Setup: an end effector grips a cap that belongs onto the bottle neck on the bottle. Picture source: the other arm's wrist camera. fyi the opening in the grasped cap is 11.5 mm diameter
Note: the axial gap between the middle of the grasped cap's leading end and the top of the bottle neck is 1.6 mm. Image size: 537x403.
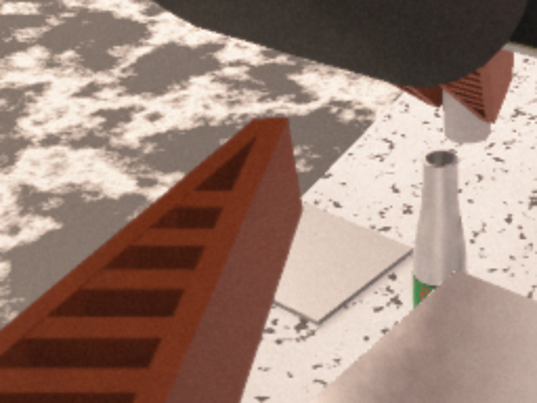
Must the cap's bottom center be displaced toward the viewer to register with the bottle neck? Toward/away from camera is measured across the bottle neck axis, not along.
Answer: Yes

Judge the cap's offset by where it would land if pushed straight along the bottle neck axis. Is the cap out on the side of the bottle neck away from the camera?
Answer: Yes
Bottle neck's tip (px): (440, 158)
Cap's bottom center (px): (467, 132)
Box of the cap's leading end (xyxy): [444, 121, 490, 144]
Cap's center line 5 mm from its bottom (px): (467, 118)
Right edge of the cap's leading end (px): (490, 132)
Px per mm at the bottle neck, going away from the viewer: 1.7
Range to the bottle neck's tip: 32.7 cm
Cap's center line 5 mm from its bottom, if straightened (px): (467, 118)
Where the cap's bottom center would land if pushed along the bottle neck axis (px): (467, 137)
